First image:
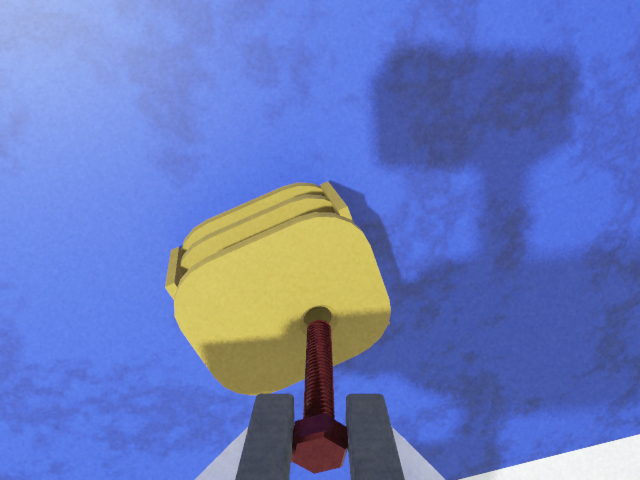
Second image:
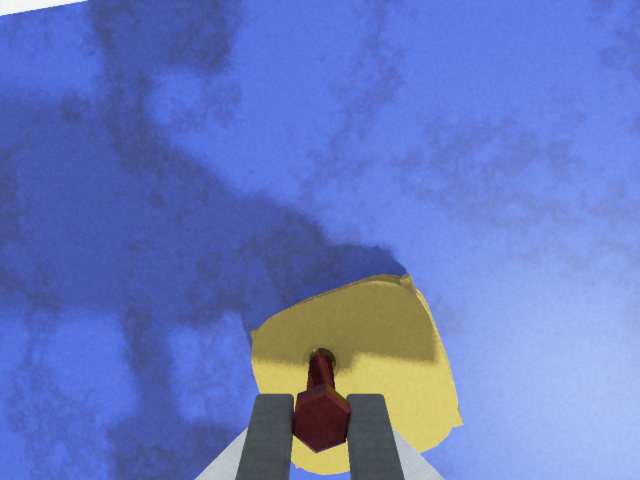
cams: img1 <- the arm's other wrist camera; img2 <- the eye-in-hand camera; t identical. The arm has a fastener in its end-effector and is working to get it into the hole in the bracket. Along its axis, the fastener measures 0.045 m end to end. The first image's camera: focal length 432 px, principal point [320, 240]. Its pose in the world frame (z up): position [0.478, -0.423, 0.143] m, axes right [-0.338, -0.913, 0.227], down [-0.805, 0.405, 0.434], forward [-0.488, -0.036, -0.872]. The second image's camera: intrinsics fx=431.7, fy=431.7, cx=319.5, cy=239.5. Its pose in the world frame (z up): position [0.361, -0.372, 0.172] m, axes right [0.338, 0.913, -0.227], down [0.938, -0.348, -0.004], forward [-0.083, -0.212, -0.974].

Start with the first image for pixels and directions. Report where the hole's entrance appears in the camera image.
[319, 321]
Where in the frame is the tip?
[319, 329]
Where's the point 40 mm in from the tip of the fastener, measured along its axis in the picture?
[318, 436]
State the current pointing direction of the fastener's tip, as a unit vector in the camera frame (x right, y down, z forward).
[0.00, -0.45, 0.89]
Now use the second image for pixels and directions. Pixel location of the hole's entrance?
[320, 363]
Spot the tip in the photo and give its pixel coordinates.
[320, 365]
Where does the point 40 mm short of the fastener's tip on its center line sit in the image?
[321, 414]
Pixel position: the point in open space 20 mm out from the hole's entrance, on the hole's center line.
[305, 382]
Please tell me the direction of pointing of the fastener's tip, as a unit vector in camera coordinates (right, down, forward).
[0.00, 0.01, 1.00]
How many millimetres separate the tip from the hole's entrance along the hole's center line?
3.4 mm
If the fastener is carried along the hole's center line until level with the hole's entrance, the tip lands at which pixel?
[323, 362]
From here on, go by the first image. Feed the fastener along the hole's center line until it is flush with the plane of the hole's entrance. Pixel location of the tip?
[316, 322]
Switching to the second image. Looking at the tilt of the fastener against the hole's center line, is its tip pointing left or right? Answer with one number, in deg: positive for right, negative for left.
-13
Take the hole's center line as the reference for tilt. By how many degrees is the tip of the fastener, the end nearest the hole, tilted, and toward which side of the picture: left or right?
13° to the left
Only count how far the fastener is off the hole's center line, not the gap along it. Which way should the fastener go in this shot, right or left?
It should go left.
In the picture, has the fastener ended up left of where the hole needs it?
No
